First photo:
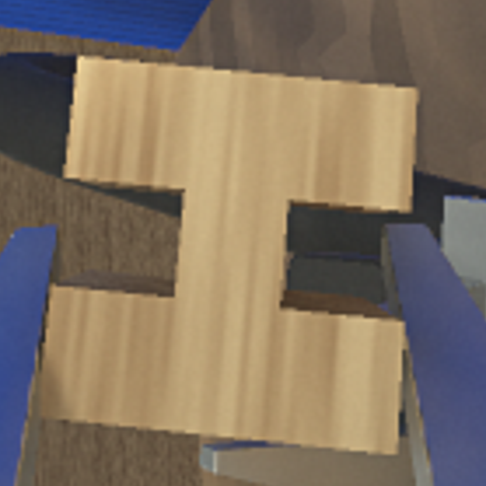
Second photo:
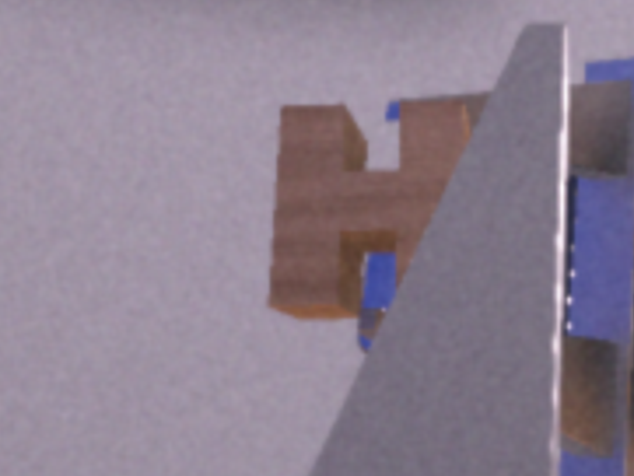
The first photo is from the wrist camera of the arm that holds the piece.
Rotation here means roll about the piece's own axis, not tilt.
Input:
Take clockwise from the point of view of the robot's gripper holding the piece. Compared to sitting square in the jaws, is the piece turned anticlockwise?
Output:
no

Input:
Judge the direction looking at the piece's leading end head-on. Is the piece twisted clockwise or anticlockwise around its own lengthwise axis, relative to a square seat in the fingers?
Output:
anticlockwise
